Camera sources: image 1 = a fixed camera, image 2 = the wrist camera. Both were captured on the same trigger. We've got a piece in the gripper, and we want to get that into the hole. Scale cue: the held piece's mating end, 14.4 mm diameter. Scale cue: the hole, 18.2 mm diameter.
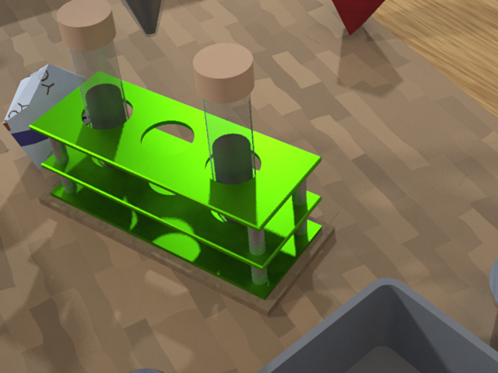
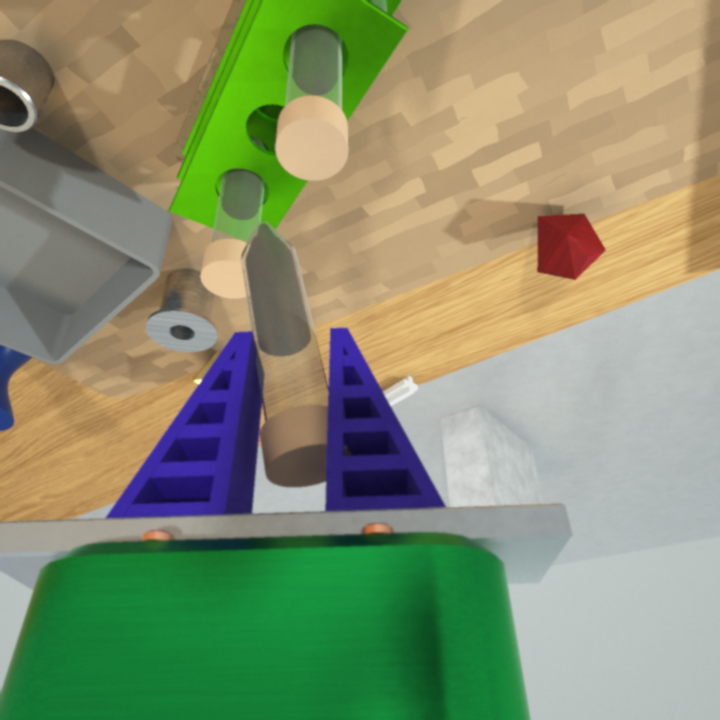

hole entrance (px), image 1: (167, 137)
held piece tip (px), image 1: (150, 35)
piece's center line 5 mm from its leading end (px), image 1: (148, 19)
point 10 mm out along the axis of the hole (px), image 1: (163, 114)
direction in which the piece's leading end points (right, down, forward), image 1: [0.11, 0.84, 0.53]
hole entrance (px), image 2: (275, 131)
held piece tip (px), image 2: (262, 226)
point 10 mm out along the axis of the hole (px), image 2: (273, 151)
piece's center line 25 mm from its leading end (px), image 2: (275, 291)
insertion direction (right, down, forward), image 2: [-0.02, -0.83, 0.55]
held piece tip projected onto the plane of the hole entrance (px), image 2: (272, 132)
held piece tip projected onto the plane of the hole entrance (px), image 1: (168, 139)
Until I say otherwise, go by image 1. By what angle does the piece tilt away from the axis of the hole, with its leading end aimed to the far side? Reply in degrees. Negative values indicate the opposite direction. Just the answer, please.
-12
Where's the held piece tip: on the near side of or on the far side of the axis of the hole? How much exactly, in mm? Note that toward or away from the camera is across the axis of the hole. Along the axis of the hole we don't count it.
1.0 mm to the near side
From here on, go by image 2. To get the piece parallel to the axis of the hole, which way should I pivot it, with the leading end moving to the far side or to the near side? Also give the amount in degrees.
6° to the near side
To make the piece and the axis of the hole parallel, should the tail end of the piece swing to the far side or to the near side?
far side
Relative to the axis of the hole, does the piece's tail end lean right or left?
right
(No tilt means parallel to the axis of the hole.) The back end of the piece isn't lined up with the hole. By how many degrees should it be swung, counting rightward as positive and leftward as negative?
-11°
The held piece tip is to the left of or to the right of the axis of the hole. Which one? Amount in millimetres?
0.8 mm left
